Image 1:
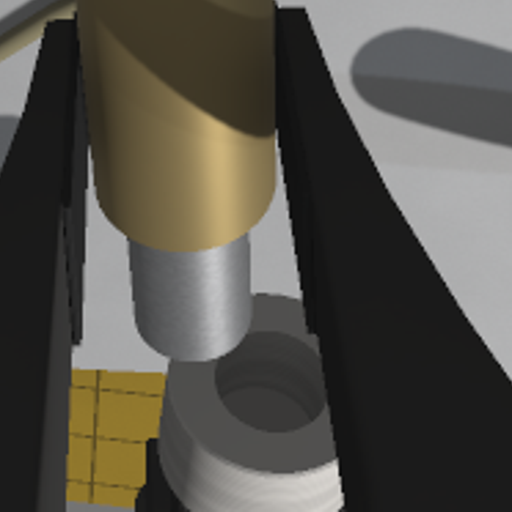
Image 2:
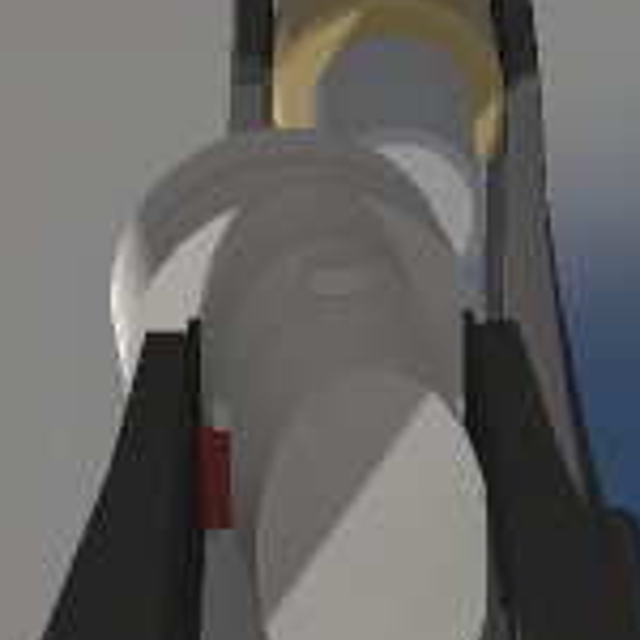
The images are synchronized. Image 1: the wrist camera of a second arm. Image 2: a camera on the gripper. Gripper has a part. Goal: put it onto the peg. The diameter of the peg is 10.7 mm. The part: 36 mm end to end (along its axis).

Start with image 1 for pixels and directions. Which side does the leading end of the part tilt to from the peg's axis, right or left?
right
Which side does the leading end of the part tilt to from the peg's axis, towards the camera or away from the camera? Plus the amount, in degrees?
towards, 2.4°
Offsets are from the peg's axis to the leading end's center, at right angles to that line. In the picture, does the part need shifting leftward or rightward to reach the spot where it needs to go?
It needs shifting leftward.
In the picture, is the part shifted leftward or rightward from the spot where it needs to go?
It's shifted rightward.
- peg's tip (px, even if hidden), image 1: [193, 317]
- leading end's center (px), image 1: [272, 380]
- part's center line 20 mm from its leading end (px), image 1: [249, 487]
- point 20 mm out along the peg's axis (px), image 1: [200, 439]
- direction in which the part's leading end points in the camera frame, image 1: [0.06, -0.73, -0.68]
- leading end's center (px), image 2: [281, 288]
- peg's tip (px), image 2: [398, 215]
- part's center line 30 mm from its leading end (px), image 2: [355, 500]
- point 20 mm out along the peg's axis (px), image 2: [410, 350]
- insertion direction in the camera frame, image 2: [0.02, -0.34, 0.94]
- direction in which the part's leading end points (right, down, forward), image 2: [-0.11, -0.29, 0.95]
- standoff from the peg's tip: 10 mm
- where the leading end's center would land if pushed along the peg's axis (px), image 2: [282, 222]
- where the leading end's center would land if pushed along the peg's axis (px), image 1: [271, 315]
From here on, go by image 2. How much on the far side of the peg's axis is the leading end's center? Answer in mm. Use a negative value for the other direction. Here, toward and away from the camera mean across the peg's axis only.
0
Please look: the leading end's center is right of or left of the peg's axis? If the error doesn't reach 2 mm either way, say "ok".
left
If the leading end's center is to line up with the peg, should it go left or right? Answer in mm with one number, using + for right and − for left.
7
